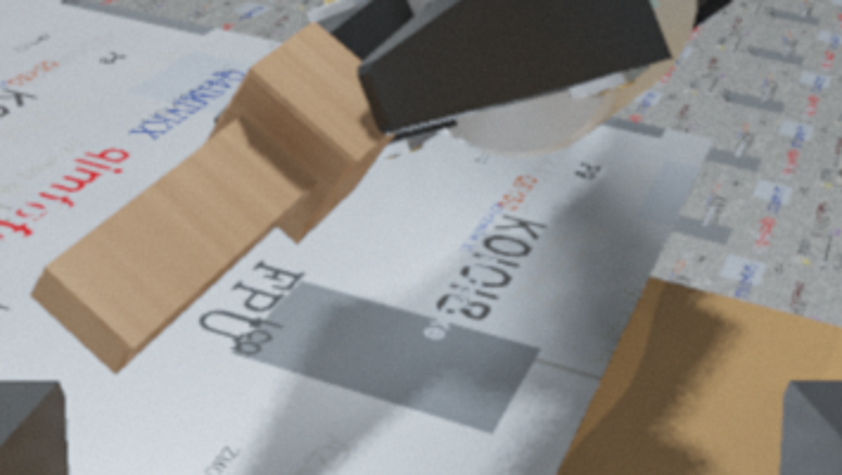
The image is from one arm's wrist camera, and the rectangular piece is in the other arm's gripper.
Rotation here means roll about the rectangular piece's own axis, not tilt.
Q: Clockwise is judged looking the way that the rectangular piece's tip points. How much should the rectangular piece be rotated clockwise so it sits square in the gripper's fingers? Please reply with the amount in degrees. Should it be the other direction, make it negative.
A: -28.6
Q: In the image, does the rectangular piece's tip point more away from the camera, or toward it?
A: Toward
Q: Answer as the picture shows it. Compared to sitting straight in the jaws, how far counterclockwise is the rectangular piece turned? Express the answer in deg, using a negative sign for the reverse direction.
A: 28.6
